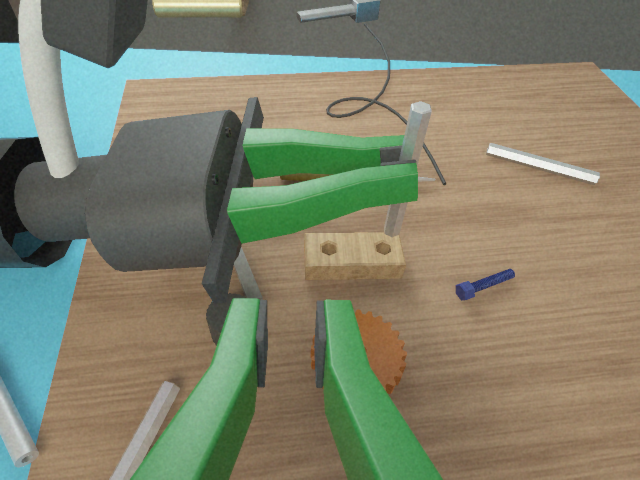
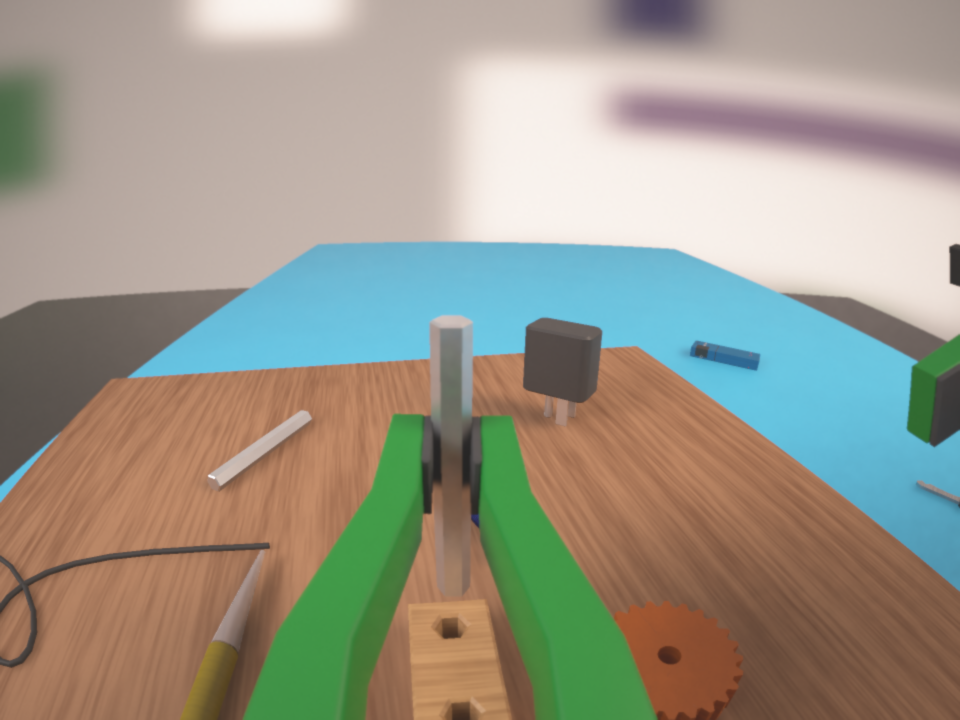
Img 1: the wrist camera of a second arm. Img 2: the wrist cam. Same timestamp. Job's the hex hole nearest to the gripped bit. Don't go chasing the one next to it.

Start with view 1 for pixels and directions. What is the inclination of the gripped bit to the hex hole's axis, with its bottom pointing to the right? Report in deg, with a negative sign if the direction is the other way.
0
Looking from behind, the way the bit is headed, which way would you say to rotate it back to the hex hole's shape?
Counterclockwise.
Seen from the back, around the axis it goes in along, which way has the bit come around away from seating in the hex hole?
Clockwise
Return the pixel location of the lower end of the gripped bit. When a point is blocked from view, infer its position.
(391, 231)
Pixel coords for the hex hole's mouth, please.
(383, 247)
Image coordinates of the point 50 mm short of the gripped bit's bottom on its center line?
(409, 158)
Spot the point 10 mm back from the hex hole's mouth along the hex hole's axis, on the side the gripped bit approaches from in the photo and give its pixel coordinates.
(386, 235)
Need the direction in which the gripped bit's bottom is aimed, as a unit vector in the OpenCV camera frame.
[-0.03, 0.64, 0.77]
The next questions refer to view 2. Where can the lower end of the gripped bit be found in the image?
(453, 587)
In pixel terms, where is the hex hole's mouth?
(451, 625)
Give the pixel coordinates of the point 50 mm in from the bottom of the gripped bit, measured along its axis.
(451, 432)
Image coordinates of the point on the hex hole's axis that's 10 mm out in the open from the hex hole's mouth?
(450, 603)
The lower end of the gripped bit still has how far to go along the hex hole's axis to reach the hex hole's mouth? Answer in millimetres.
14 mm
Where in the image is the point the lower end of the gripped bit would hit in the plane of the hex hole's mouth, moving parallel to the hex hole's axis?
(454, 620)
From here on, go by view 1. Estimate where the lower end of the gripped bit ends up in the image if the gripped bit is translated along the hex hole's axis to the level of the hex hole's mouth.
(387, 248)
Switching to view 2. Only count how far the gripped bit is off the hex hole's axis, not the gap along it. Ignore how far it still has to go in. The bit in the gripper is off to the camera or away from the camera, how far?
Away from the camera, 2 mm.
